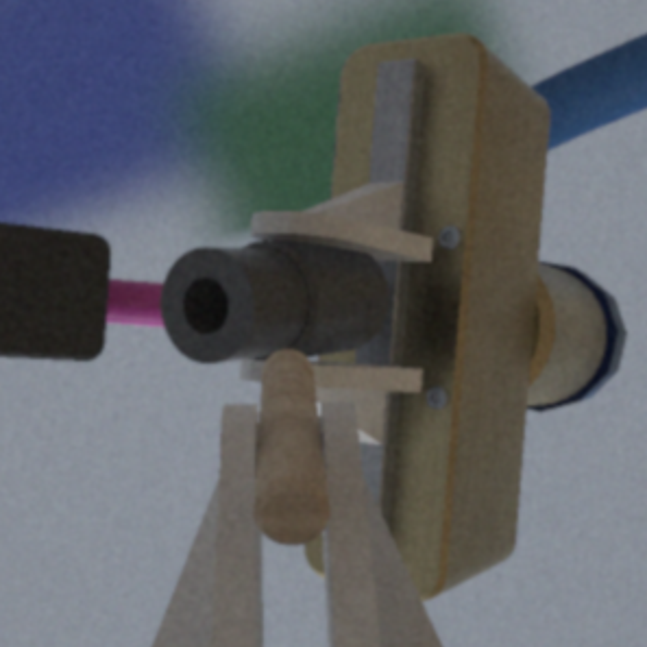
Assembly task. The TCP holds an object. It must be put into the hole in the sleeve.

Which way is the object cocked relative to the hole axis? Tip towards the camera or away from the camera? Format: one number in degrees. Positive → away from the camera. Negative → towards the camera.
31
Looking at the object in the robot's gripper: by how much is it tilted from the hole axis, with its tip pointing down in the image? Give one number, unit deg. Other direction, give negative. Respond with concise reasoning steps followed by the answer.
Tip at (287, 372)
30 mm back along its center line: (289, 448)
If it were straight, that would be at (157, 396)
The difference has a component of 63.9 px down in the image
At about 8.3 px/mm, that's 63.9 / 8.3 = 7.7 mm
Its tail end leans asin(7.7 / 30) = 15° that way, so its tip points up in the image
So: -15
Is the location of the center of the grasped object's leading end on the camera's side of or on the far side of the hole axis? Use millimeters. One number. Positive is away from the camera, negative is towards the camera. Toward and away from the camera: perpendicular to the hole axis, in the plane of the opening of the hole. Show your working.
Tip at (287, 372), hole at (205, 305)
Gap along the axis ≈ 1.8 mm
Pushed straight in, it lands at (293, 371)
Its miss has a component of 80.2 px towards the camera
Scale that way ≈ 5.22 px/mm
Offset = 80.2 / 5.22 = 15.4 mm
So: -15.4
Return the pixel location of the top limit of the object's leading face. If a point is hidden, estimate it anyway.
(285, 353)
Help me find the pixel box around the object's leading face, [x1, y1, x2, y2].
[268, 353, 306, 390]
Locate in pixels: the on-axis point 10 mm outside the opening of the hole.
(165, 308)
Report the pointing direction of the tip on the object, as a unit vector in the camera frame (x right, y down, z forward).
[0.01, -0.26, 0.96]
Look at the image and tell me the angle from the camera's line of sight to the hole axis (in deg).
37 deg
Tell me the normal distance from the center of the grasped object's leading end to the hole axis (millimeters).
19.4 mm
